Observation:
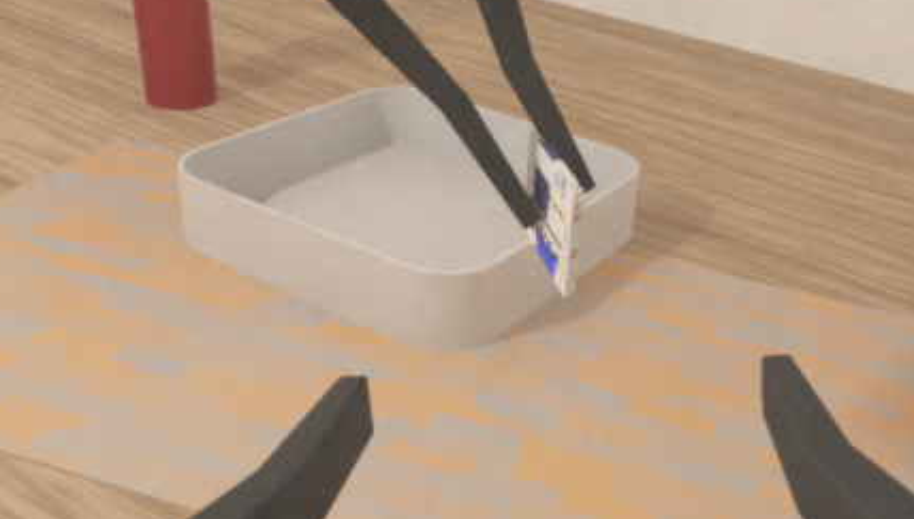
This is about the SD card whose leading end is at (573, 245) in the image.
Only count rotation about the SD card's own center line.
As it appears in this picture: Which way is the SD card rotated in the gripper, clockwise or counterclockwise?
Clockwise
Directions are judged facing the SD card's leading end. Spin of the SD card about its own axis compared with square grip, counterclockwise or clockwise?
Clockwise
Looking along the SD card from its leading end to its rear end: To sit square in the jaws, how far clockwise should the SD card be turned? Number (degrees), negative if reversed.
-30
